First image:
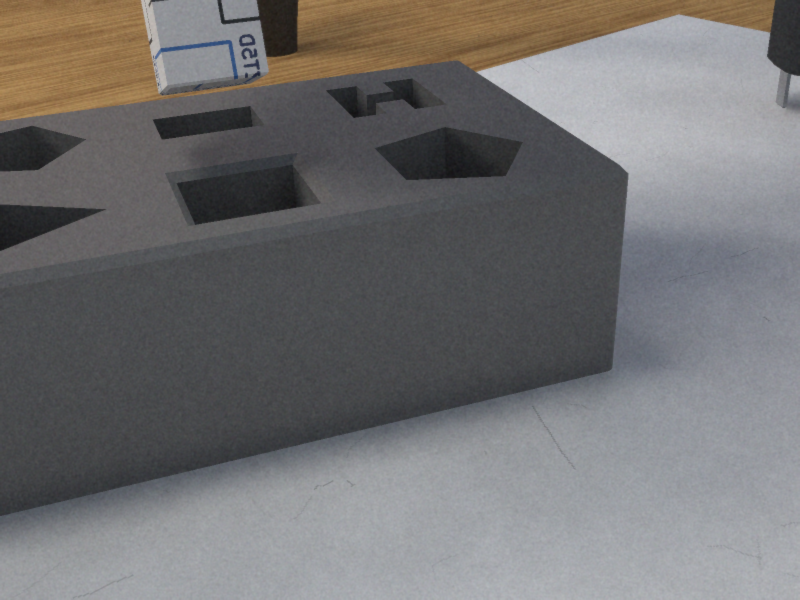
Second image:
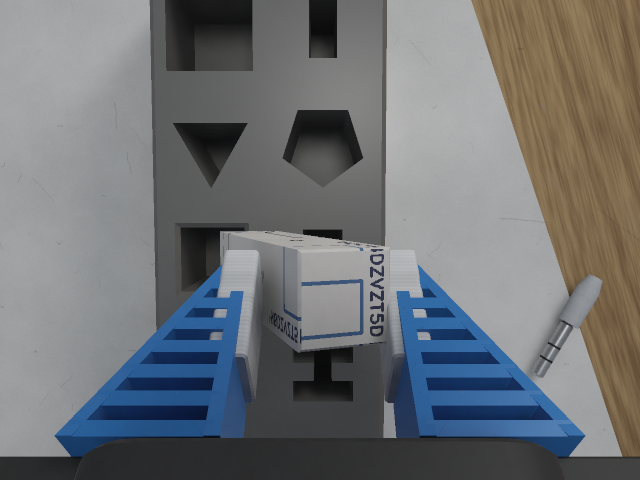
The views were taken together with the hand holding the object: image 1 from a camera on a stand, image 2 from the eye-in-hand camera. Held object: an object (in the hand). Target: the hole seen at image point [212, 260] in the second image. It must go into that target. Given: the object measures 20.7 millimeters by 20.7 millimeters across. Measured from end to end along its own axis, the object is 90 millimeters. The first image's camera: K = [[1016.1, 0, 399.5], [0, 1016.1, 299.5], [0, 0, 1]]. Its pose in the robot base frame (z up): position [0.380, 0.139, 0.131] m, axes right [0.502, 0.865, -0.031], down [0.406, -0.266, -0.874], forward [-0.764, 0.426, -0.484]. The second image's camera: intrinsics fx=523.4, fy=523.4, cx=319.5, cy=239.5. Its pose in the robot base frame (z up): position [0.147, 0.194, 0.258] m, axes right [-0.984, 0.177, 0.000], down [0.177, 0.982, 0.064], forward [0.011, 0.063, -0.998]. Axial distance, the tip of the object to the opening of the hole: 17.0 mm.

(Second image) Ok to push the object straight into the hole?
Not yet. Swing the object's tail end 20.6° left, pivoting on its tip. Shift the object 16.8 mm left and 2.0 mm down in the image. Then slide it straight in.
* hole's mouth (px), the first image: (247, 186)
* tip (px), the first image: (212, 85)
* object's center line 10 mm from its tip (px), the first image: (203, 37)
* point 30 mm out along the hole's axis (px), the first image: (231, 42)
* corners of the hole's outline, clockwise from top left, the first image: (175, 174), (291, 156), (324, 199), (196, 220)
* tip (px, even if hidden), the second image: (248, 259)
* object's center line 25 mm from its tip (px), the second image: (265, 266)
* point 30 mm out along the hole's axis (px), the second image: (194, 269)
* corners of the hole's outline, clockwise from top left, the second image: (179, 227), (244, 227), (244, 292), (180, 292)
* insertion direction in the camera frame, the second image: [0.00, -0.06, 1.00]
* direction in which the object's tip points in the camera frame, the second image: [-0.35, -0.06, 0.93]
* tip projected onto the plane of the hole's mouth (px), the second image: (254, 255)
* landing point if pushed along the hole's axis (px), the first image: (221, 160)
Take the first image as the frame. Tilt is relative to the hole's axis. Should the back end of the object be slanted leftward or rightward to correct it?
It should be slanted rightward.
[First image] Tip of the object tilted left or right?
Right
